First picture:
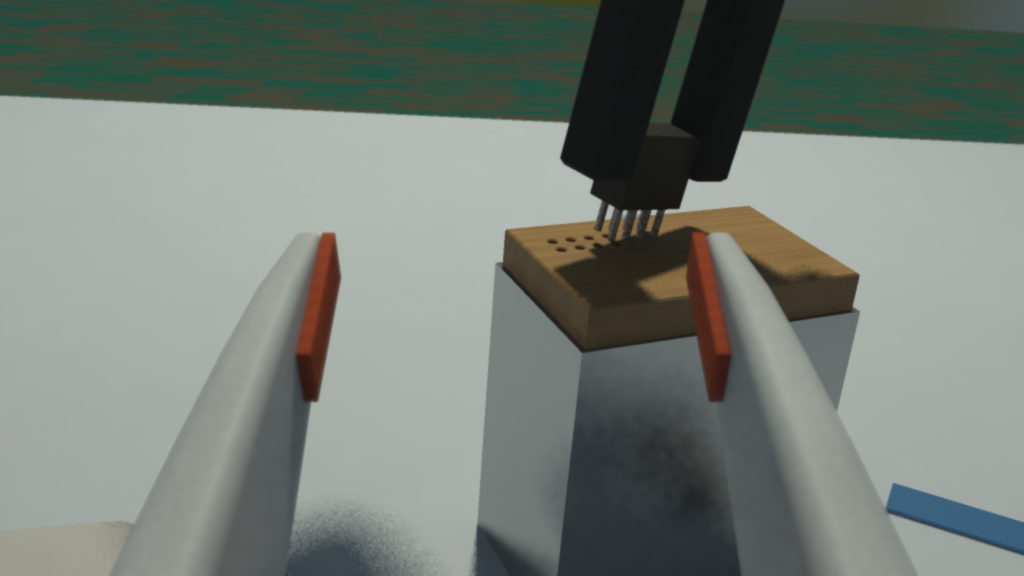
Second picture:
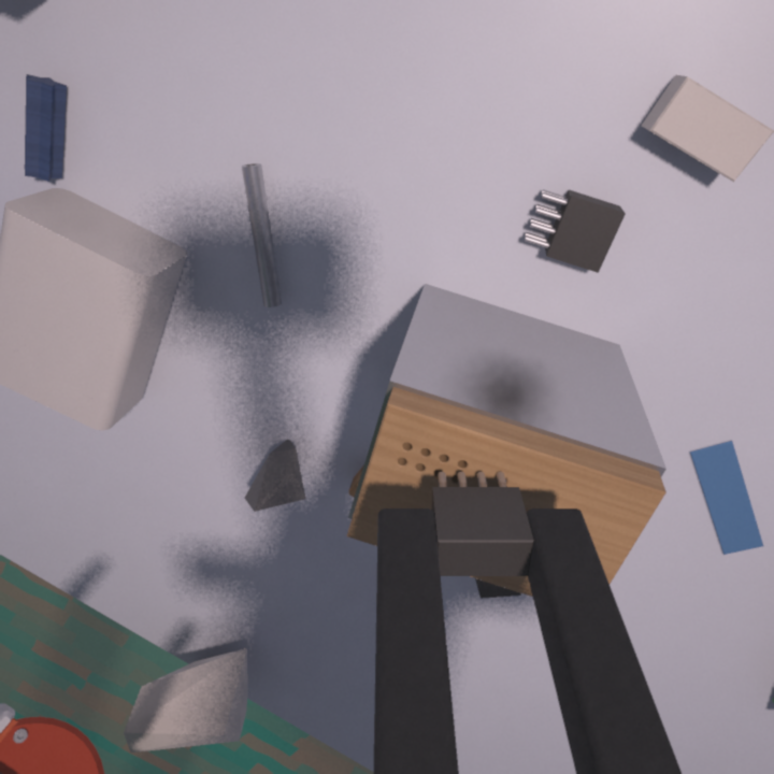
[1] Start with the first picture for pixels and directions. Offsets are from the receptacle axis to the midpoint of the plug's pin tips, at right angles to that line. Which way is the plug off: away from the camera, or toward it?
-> away
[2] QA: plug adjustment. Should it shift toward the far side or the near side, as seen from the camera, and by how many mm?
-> Near side, 4.9 mm
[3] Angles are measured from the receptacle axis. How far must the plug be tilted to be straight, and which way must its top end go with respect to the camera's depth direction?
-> 5 degrees, top end toward the camera
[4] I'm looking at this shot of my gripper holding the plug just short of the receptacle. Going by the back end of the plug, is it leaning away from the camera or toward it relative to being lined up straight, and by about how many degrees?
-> Away from the camera, 5°
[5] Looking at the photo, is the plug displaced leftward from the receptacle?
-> No
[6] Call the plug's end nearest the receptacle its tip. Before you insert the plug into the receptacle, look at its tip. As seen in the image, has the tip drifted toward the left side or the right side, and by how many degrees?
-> The left side, 9 degrees
